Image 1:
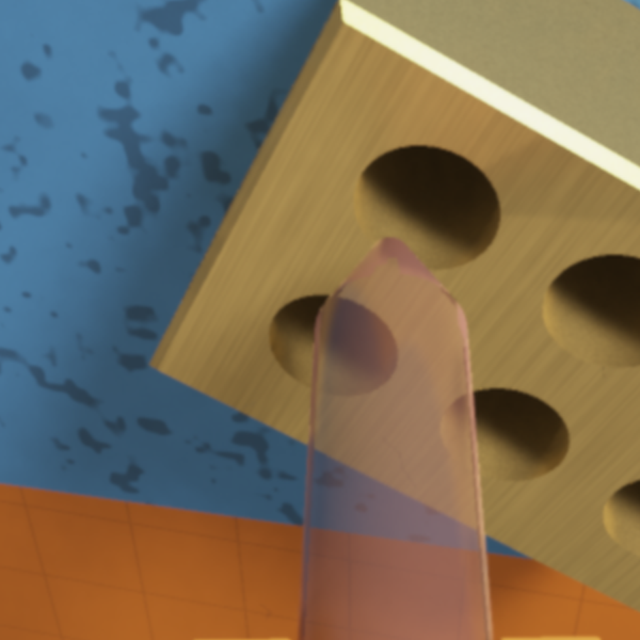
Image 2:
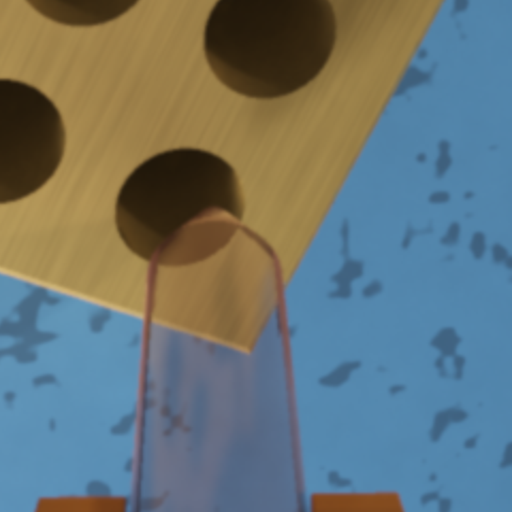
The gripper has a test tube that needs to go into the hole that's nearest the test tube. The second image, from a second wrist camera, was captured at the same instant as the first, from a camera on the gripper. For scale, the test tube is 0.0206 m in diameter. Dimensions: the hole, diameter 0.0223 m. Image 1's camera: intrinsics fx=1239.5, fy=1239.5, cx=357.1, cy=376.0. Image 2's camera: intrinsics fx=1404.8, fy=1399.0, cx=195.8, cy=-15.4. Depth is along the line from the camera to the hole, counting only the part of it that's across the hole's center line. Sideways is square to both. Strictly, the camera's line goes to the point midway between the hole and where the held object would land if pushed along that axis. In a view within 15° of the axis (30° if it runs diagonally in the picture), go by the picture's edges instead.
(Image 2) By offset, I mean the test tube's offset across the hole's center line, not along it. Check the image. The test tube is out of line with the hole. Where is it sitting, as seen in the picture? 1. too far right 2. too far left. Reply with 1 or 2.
1
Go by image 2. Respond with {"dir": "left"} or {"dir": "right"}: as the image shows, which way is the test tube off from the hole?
{"dir": "right"}
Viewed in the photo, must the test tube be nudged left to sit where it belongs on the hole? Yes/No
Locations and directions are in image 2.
Yes
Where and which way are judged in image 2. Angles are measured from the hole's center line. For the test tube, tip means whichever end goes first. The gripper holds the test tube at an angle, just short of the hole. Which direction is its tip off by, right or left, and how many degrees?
Right, 11 degrees
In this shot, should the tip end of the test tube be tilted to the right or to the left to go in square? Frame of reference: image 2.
It should be tilted to the left.
